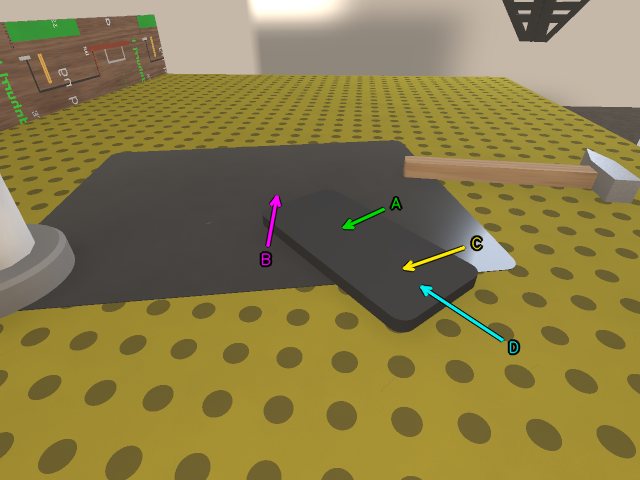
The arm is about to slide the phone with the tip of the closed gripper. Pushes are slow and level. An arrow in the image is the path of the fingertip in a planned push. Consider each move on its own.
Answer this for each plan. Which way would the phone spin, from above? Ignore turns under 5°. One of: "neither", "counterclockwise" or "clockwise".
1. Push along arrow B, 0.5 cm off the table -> clockwise
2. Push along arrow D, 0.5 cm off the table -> neither
